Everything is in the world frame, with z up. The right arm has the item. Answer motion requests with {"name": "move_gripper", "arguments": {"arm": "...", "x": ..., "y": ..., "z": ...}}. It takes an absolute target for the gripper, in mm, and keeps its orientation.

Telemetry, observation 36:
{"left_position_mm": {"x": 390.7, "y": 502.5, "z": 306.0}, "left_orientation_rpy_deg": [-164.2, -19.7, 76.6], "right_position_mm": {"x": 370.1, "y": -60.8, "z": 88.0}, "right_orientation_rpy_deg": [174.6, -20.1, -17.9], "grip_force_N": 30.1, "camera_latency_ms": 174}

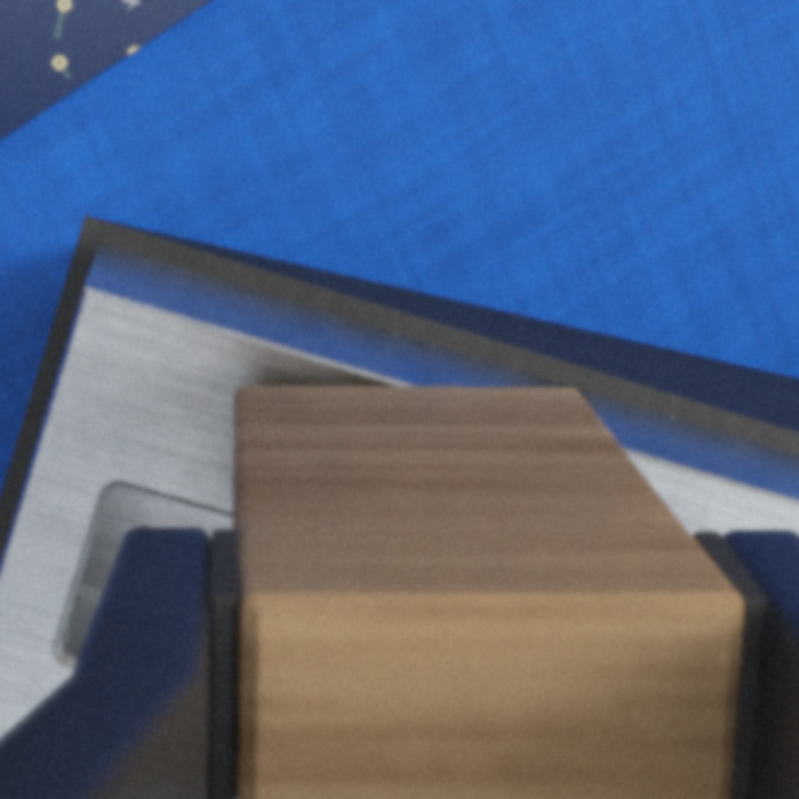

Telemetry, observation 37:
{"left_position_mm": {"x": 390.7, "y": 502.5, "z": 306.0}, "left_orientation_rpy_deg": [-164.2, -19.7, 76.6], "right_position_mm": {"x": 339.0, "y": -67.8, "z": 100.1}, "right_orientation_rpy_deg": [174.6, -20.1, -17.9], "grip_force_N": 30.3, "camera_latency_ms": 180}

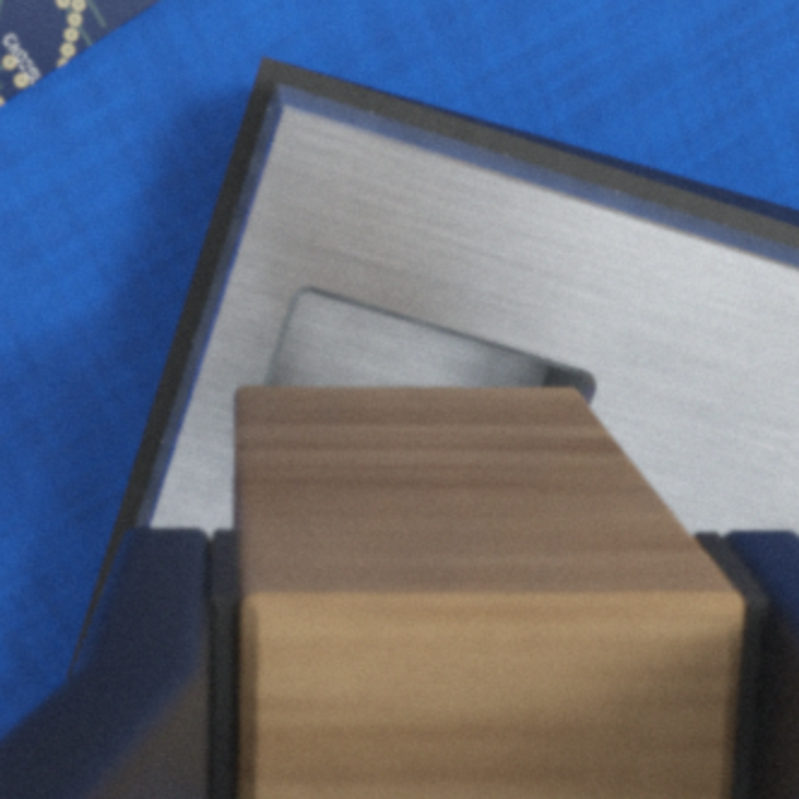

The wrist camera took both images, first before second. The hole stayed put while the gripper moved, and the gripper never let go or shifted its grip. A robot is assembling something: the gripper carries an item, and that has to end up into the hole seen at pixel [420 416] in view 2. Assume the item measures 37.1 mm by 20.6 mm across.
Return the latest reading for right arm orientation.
[174.6, -20.1, -17.9]

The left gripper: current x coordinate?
390.7

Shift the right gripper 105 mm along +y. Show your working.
Now at {"x": 339.0, "y": -67.8, "z": 100.1}
Move by {"x": 0.0, "y": 105.0, "z": 0.0}
x: 339.0 + 0.0 = 339.0
y: -67.8 + 105.0 = 37.2
z: 100.1 + 0.0 = 100.1
Answer: {"name": "move_gripper", "arguments": {"arm": "right", "x": 339.0, "y": 37.2, "z": 100.1}}
